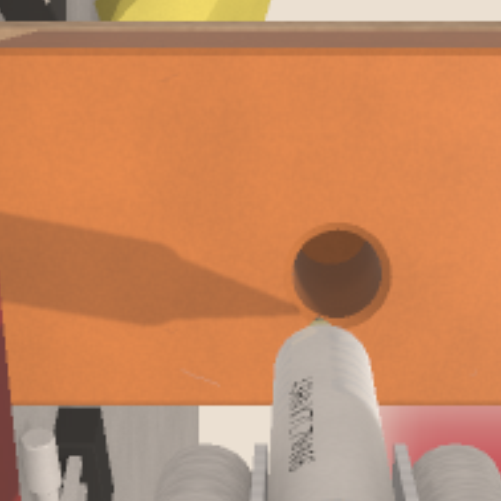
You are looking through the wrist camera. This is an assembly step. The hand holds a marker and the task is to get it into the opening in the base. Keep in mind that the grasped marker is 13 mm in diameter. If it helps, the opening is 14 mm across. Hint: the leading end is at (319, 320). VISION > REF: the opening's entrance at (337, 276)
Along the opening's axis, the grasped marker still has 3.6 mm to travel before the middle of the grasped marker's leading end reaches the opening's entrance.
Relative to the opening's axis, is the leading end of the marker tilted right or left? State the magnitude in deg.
0 degrees
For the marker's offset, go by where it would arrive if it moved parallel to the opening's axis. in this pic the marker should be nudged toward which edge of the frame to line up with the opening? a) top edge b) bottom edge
a
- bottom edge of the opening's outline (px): (336, 320)
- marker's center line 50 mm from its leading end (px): (326, 438)
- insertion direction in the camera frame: [0.00, -0.39, 0.92]
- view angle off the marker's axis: 16 degrees
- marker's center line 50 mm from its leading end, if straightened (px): (326, 438)
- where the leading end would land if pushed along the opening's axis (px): (318, 314)
